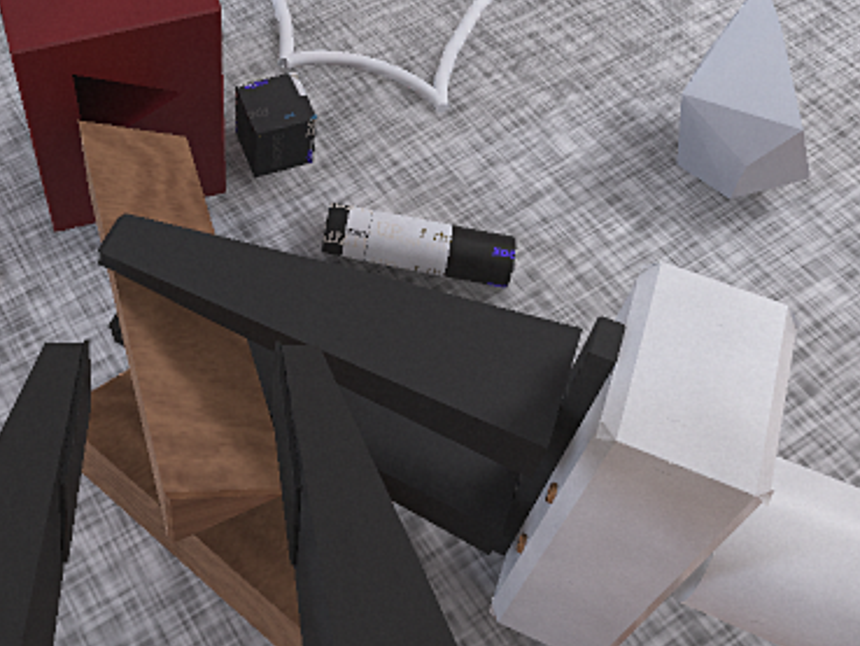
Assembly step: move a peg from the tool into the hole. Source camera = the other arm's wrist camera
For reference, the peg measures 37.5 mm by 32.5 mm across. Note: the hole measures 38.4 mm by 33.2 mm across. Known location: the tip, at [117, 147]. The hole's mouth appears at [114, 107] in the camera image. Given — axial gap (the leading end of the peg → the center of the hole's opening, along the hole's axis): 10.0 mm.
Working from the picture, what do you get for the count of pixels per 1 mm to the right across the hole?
3.2

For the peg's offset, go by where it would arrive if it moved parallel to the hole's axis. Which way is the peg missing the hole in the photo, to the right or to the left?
It's missing it to the left.

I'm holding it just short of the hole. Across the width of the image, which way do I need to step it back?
To the right.

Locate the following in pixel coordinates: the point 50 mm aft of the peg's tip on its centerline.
[152, 284]

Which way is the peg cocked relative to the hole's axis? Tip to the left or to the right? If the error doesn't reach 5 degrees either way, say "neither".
neither

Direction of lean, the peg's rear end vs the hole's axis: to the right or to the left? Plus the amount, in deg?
Left, 1 degree

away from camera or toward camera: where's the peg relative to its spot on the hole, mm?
away from camera, 7.2 mm
